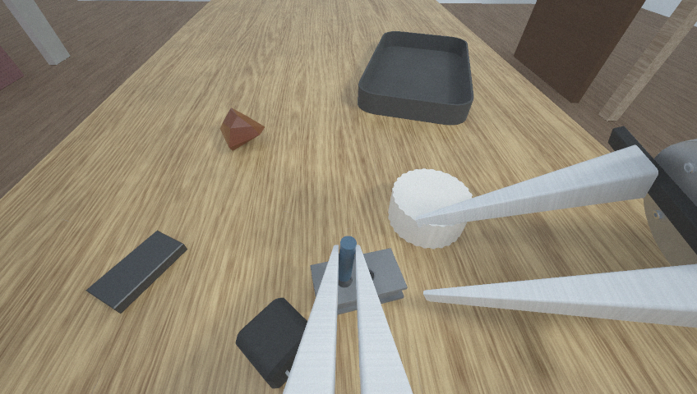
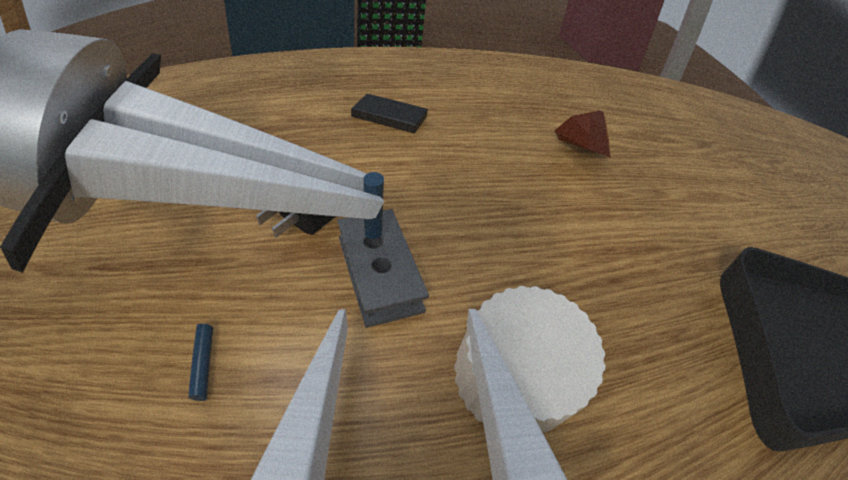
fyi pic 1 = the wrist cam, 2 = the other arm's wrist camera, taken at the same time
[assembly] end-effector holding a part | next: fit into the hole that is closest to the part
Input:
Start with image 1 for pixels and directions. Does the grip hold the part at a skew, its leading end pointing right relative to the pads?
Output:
No
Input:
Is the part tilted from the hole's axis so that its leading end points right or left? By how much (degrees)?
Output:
3° left
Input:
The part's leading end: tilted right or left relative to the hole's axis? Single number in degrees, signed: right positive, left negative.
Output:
-3
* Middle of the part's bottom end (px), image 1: [344, 275]
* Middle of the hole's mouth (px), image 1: [344, 280]
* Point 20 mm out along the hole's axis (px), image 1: [344, 262]
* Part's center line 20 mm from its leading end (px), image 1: [346, 256]
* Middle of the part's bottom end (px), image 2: [373, 232]
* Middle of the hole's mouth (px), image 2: [373, 240]
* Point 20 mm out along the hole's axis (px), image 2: [373, 209]
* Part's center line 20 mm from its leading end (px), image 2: [373, 201]
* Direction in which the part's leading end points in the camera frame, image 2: [-0.08, 0.60, 0.80]
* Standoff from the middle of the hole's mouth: 5.8 mm
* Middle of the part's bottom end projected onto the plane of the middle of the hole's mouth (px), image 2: [373, 240]
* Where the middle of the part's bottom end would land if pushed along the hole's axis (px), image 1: [344, 280]
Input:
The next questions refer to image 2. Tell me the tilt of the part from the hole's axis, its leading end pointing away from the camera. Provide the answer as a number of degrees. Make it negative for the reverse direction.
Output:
+3
